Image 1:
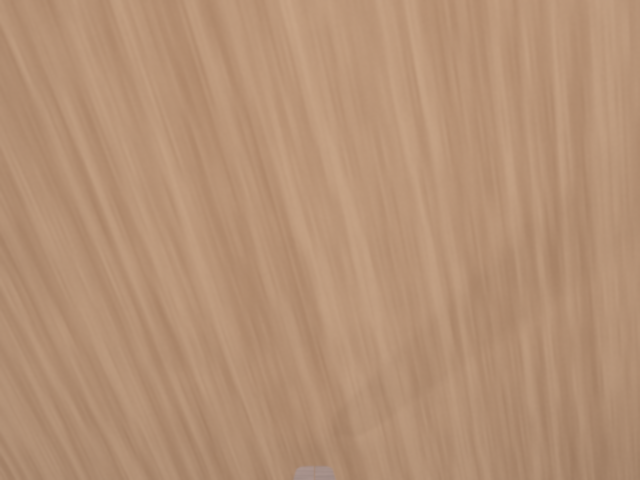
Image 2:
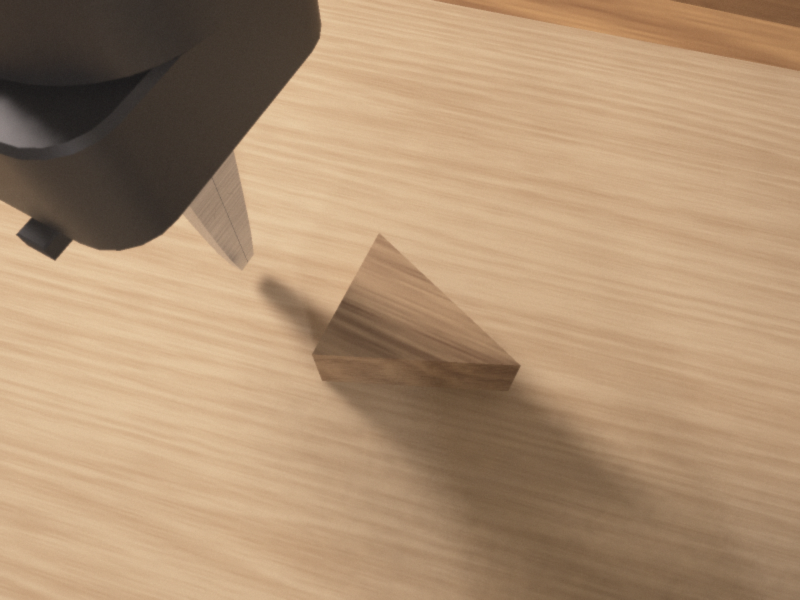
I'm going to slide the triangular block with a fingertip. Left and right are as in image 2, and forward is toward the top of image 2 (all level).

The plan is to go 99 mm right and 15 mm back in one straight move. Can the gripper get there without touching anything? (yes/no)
no
